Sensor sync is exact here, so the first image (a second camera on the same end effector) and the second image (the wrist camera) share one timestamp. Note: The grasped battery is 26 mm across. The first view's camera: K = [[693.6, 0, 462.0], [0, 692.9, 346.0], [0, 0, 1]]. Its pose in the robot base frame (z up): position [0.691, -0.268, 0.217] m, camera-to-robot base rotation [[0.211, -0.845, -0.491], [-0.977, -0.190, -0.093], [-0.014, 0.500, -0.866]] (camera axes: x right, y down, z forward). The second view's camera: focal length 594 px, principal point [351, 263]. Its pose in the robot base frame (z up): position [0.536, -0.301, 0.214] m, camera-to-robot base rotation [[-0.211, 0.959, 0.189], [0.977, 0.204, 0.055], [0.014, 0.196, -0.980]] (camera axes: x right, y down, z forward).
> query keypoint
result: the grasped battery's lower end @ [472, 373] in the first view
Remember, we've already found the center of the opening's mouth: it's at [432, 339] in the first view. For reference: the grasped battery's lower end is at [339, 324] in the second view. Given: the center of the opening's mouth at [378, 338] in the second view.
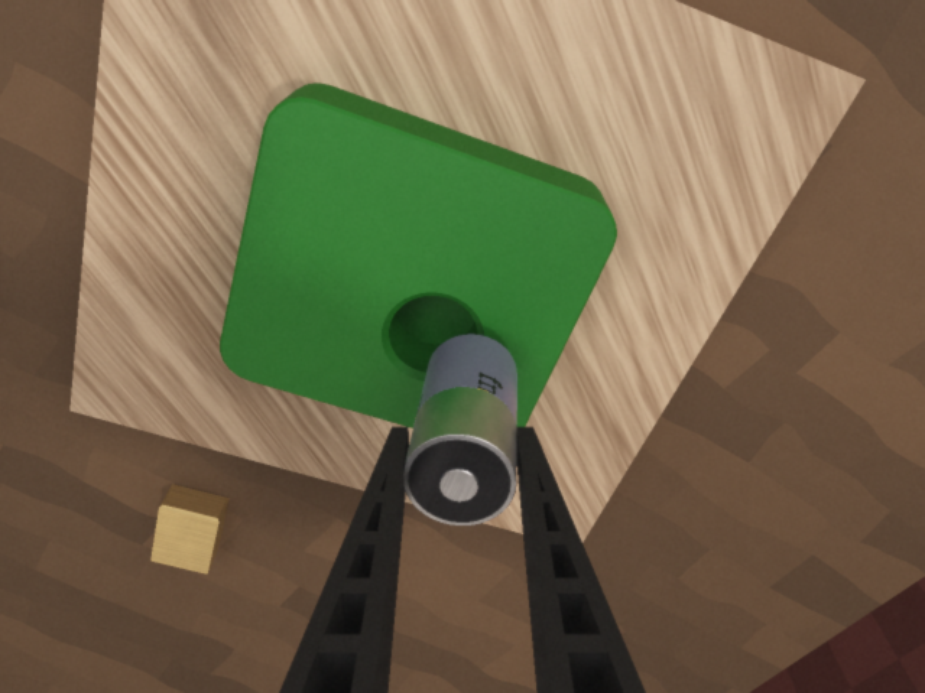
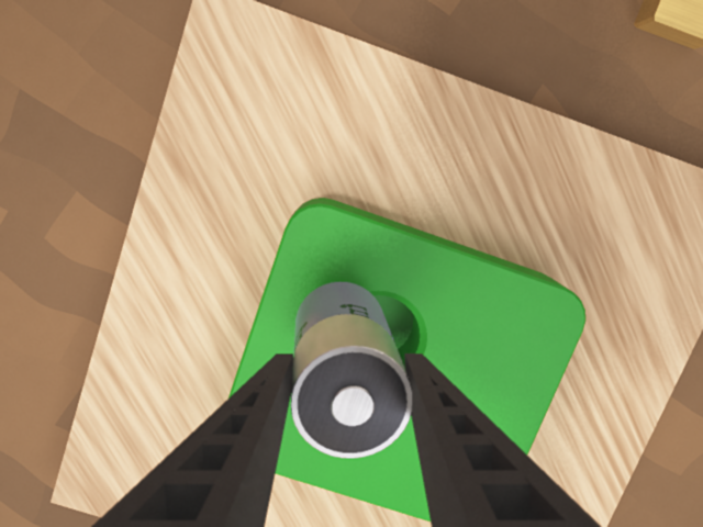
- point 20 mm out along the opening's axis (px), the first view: [429, 375]
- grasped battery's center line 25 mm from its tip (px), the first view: [466, 421]
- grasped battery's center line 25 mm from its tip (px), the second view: [345, 357]
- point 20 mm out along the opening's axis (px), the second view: [382, 361]
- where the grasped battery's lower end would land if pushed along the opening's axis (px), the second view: [340, 316]
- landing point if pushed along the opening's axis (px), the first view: [472, 359]

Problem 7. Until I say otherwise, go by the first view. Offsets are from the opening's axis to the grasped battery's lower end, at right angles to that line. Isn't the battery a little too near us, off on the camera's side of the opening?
No

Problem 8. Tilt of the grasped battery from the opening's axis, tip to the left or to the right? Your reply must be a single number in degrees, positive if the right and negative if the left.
3

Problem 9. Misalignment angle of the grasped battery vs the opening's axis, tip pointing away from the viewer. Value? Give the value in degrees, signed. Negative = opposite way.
2

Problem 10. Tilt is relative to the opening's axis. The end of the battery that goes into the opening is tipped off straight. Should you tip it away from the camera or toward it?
toward

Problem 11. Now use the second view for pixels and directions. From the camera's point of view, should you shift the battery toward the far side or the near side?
The far side

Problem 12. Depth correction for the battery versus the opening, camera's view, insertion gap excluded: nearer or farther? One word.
farther
